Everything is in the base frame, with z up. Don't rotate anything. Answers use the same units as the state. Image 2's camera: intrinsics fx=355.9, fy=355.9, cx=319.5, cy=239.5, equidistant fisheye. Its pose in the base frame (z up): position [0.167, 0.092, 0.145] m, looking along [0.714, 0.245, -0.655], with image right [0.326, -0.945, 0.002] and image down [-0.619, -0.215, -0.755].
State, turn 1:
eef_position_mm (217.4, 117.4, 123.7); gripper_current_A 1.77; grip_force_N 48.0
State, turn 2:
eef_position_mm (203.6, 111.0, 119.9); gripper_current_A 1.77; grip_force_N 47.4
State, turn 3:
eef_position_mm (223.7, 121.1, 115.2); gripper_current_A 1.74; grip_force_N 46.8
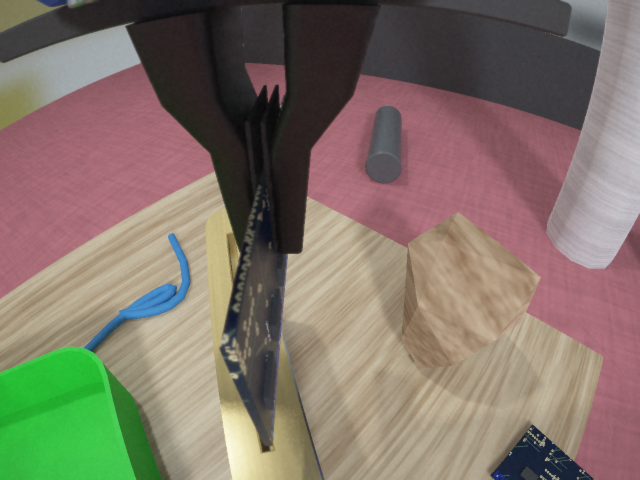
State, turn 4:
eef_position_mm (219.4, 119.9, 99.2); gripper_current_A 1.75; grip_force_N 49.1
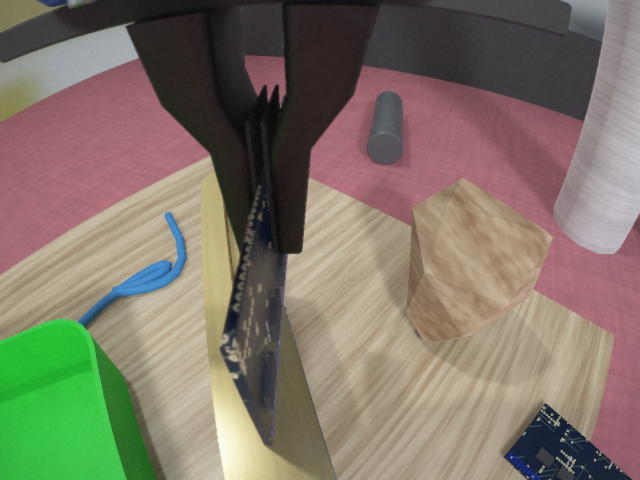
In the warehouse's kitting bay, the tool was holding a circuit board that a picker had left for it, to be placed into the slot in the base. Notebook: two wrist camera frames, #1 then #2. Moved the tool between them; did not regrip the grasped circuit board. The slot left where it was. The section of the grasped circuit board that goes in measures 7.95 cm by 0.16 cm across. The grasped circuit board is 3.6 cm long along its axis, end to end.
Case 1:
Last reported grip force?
49.1 N
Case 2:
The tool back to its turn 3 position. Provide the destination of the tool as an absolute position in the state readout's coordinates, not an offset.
(223.7, 121.1, 115.2)
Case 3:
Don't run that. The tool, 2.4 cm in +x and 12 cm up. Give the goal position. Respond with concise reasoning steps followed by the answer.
Now at (219.4, 119.9, 99.2)
Move by (24.0, 0.0, 120.0)
x: 219.4 + 24.0 = 243.4
y: 119.9 + 0.0 = 119.9
z: 99.2 + 120.0 = 219.2
Final answer: (243.4, 119.9, 219.2)
